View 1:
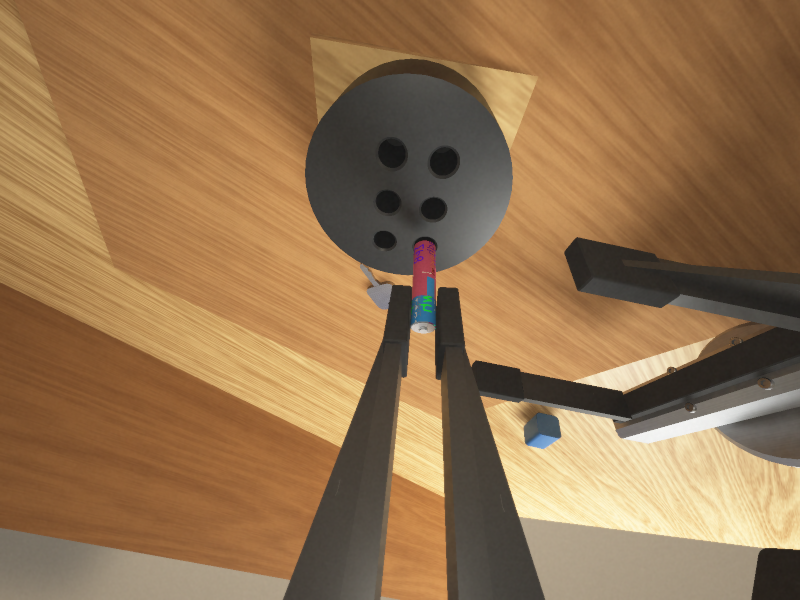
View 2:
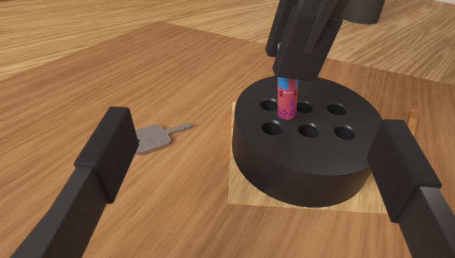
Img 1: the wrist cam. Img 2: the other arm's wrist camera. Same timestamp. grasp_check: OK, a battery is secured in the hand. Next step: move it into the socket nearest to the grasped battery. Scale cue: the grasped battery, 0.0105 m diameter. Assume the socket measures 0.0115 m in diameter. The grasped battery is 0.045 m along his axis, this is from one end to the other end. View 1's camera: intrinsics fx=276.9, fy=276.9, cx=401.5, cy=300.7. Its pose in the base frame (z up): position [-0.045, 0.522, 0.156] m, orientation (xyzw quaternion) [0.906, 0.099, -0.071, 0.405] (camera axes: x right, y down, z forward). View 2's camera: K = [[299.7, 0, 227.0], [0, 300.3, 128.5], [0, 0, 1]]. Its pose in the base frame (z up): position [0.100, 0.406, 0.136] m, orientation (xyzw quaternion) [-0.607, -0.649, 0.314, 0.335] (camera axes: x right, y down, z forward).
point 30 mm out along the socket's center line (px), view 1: (423, 286)
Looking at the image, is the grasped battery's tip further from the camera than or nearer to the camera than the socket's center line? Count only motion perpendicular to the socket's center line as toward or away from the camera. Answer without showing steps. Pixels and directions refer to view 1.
nearer
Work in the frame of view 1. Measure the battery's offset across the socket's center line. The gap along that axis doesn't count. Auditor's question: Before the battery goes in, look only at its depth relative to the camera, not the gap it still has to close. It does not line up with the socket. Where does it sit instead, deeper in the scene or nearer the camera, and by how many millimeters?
Nearer the camera, 7.2 mm
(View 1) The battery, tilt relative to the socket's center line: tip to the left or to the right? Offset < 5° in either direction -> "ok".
ok
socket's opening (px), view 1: (424, 246)
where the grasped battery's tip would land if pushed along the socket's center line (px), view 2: (283, 126)
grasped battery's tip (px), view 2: (286, 113)
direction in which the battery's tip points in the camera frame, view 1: [0.06, -0.84, 0.53]
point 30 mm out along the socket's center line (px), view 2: (280, 85)
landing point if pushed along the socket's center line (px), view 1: (425, 235)
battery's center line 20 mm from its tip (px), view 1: (424, 280)
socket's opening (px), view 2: (271, 127)
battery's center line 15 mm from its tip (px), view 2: (287, 93)
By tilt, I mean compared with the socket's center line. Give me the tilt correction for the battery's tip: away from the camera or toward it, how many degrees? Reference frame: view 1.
Away from the camera, 9.3°
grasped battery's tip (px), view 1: (424, 247)
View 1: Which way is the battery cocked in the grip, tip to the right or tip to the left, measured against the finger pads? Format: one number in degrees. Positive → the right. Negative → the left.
-1.1
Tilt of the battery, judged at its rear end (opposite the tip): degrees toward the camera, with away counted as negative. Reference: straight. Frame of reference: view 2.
3.8°
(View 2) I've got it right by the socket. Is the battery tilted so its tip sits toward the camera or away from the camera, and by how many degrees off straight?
Tip away from the camera, 3.8°
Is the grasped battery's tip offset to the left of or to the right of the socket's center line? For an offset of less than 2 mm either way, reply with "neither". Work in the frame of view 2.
right
